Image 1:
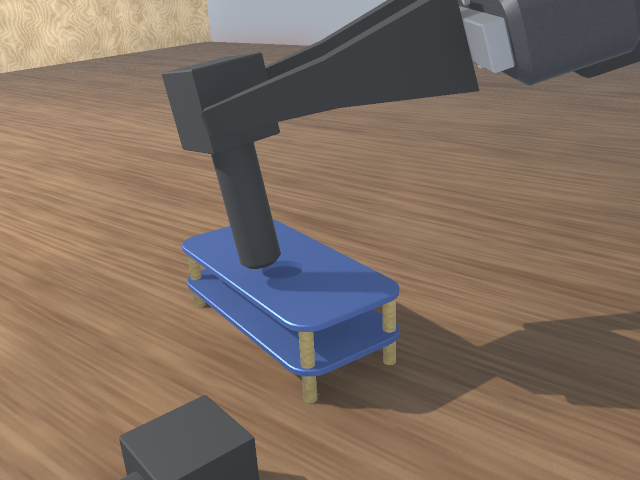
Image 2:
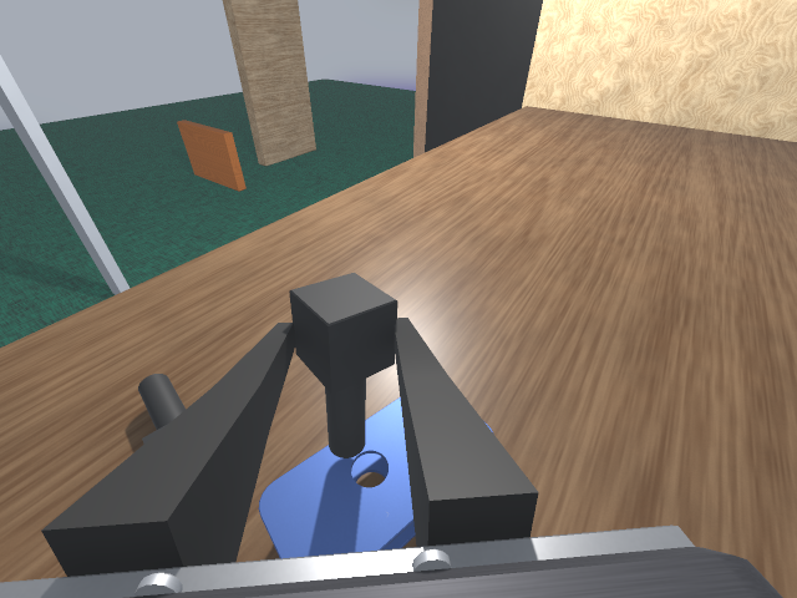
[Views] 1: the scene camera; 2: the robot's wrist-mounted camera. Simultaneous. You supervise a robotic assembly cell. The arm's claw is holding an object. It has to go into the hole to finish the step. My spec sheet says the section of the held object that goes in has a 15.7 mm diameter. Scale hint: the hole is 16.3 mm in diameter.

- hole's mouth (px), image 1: (282, 269)
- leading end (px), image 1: (261, 262)
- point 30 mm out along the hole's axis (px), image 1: (276, 197)
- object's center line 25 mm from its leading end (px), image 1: (245, 200)
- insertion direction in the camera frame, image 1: [0.05, 0.92, 0.39]
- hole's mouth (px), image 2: (369, 468)
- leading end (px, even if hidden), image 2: (347, 445)
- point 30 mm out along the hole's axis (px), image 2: (367, 429)
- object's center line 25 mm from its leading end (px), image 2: (346, 403)
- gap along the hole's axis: 7.7 mm
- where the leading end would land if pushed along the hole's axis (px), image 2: (348, 454)
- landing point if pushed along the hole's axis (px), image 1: (263, 280)
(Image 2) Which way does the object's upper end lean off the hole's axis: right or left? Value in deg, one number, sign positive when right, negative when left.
+4
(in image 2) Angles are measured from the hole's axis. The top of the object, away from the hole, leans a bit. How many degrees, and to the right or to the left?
4° to the right
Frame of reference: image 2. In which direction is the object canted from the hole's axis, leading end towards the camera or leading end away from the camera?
towards
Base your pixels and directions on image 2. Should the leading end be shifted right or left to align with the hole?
right
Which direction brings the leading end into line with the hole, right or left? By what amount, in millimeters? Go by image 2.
8.6 mm right
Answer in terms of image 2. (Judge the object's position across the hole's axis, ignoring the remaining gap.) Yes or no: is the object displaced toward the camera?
No
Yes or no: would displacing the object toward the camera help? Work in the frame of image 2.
Yes
